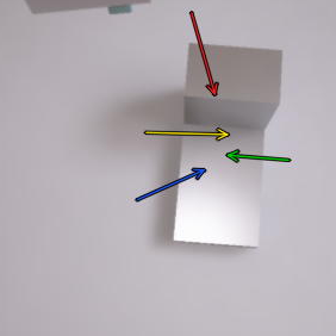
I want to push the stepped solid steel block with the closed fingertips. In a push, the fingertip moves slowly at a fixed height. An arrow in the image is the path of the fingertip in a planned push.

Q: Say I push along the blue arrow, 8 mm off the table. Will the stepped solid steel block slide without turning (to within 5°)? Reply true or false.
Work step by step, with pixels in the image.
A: The push goes from (137, 199) to (203, 170).
In the image, it goes mostly right.
The center of mass is at (224, 129). Projected to the push's height, it's at (222, 135).
The push's line passes below the center of mass.
Pushing right, below the center of mass, turns it counterclockwise.
Answer: false
